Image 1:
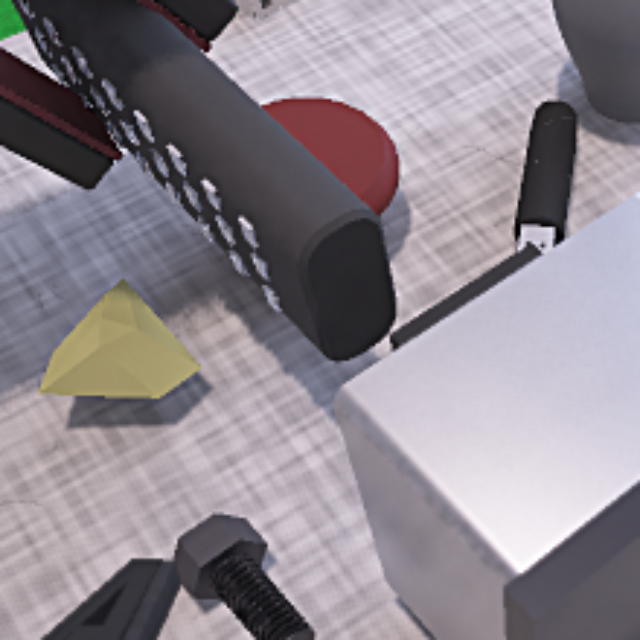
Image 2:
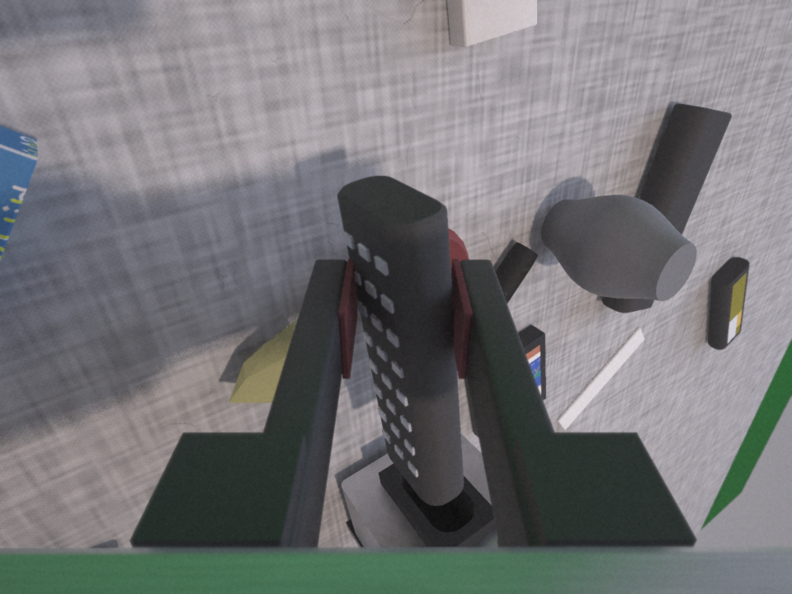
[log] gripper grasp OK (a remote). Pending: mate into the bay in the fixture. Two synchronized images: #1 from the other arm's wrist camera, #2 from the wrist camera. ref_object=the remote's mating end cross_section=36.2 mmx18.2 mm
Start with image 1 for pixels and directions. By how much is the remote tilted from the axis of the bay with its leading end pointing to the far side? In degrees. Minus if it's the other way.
0
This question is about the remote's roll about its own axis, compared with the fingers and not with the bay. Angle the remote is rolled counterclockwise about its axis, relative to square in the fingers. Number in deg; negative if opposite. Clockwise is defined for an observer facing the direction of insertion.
32
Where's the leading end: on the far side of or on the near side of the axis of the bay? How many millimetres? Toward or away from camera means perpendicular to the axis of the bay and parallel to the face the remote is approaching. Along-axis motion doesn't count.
Near side, 5.5 mm
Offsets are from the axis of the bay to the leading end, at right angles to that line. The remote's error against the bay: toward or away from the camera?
Toward
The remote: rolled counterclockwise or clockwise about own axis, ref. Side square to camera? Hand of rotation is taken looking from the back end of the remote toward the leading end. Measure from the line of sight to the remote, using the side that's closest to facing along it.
Counterclockwise
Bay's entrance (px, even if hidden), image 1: (469, 375)
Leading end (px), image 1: (354, 294)
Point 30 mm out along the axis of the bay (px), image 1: (371, 279)
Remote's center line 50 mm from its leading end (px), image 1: (208, 149)
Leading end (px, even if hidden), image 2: (424, 467)
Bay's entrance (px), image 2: (435, 492)
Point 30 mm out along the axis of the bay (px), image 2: (430, 448)
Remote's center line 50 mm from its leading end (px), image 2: (412, 374)
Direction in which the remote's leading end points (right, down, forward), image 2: [0.11, 0.81, 0.57]
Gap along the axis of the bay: 26.3 mm
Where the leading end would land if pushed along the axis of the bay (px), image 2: (429, 505)
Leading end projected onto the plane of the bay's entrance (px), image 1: (443, 381)
